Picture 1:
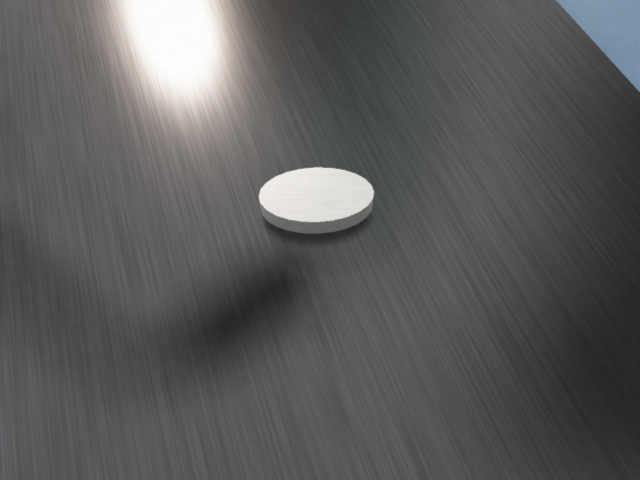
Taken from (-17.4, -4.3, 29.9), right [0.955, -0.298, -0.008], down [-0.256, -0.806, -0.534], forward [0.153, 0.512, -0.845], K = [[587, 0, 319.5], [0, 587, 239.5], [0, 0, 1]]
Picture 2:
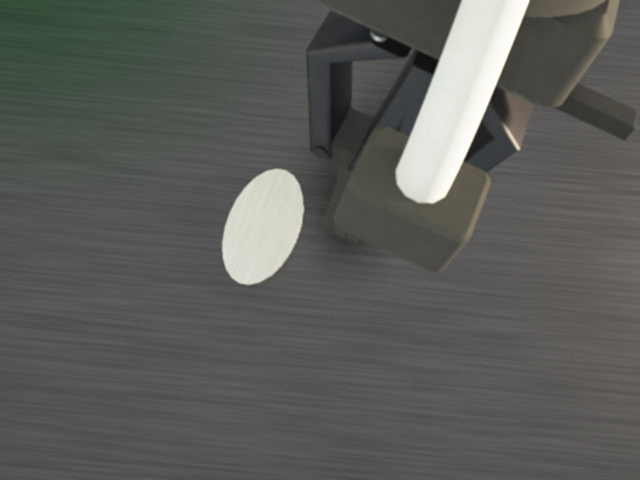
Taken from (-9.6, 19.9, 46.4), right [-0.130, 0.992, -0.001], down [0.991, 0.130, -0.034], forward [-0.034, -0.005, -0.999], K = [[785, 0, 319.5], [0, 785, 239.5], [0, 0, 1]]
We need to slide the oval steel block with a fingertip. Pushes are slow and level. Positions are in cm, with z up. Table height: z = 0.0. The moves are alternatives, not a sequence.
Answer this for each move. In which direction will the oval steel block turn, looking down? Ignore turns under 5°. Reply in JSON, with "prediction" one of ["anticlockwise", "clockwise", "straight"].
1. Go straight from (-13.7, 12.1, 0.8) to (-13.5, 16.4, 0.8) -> {"prediction": "clockwise"}
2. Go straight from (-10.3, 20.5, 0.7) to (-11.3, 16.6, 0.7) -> {"prediction": "straight"}
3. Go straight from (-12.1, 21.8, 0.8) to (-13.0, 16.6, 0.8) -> {"prediction": "anticlockwise"}
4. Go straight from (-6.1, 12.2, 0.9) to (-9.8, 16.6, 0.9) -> {"prediction": "anticlockwise"}
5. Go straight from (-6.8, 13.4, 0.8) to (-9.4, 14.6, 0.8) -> {"prediction": "straight"}
